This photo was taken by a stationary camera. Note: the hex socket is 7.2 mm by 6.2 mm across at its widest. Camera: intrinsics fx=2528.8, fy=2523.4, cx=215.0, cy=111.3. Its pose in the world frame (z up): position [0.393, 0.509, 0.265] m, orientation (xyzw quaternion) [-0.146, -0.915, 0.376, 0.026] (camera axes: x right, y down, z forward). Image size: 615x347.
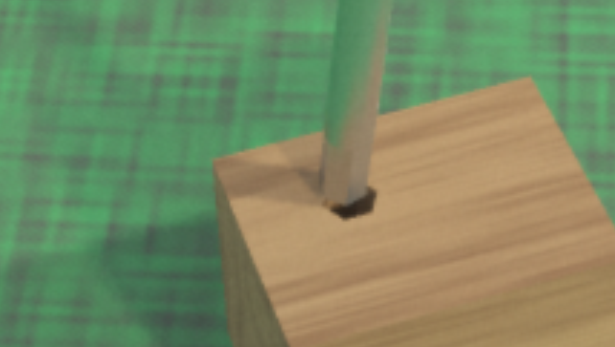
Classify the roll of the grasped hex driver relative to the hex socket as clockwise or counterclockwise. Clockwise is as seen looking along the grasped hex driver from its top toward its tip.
Counterclockwise

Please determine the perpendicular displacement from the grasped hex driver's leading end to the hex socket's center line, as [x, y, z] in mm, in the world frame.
[-0.5, 1.5, 0.0]

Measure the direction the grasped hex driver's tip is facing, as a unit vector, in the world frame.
[0.12, -0.01, -0.99]

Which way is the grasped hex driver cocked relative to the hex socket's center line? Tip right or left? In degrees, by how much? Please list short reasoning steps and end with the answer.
Tip at (341, 189)
20 mm back along its center line: (356, 71)
If it were straight, that would be at (337, 74)
The difference has a component of 19.2 px right
At about 8.53 px/mm, that's 19.2 / 8.53 = 2.3 mm
Its top leans asin(2.3 / 20) = 7° that way, so its tip points left
Answer: 7 deg left

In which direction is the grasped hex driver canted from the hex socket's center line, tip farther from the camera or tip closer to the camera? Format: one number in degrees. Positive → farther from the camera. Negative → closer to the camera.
-1

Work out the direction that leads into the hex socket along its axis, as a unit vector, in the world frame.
[0.00, 0.00, -1.00]

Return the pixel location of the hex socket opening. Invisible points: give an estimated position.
(350, 198)

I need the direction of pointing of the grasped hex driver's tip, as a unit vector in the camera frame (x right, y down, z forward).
[-0.05, 0.71, 0.70]

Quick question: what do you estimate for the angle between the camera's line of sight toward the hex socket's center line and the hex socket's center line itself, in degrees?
42

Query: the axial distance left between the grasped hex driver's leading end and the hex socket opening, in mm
0.4
